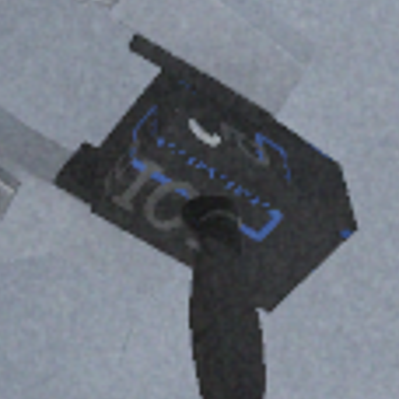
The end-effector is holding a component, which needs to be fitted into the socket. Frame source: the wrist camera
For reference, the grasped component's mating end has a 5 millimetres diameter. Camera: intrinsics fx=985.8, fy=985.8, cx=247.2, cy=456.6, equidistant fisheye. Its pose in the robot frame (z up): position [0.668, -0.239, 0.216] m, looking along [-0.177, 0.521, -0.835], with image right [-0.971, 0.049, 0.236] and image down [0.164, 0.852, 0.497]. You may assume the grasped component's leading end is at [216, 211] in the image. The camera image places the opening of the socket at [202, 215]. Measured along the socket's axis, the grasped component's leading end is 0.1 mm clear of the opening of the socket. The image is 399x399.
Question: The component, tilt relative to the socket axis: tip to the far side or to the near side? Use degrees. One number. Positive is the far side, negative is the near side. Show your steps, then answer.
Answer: If it were straight, the component would be seen about 34° from end-on
It's seen about 34° from end-on
Its back end leans 34 - 34 = 0°
Final answer: 0
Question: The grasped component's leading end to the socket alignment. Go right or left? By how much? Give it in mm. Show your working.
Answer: Tip at [216, 211], socket at [202, 215]
Gap along the axis ≈ 0.1 mm
Pushed straight in, it lands at [216, 210]
Its miss has a component of 14.2 px right
Scale that way ≈ 8.11 px/mm
Offset = 14.2 / 8.11 = 1.8 mm
Final answer: 1.8 mm left
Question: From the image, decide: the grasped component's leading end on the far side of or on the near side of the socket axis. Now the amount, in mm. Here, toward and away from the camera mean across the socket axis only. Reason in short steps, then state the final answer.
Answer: Tip at [216, 211], socket at [202, 215]
Gap along the axis ≈ 0.1 mm
Pushed straight in, it lands at [216, 210]
Its miss has a component of 3.3 px to the near side
Scale that way ≈ 6.63 px/mm
Offset = 3.3 / 6.63 = 0.5 mm
Final answer: 0.5 mm to the near side
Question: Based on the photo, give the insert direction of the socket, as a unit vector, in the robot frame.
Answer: [-0.17, -0.30, -0.94]
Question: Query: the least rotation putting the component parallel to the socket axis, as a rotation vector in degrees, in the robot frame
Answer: [0, 0, 0]
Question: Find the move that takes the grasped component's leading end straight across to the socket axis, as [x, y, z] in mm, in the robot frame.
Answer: [1.7, 0.5, -0.5]
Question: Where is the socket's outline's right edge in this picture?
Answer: [226, 213]
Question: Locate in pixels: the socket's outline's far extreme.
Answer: [204, 233]
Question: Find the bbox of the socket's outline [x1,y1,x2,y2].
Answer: [179, 196, 226, 234]
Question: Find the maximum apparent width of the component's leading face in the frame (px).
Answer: 41
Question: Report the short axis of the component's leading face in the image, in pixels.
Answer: 33
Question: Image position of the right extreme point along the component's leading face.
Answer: [237, 210]
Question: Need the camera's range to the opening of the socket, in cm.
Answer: 12.3 cm
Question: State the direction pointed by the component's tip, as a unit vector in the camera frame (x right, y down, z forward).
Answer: [-0.07, -0.75, 0.66]
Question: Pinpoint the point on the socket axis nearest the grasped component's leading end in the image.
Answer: [202, 215]
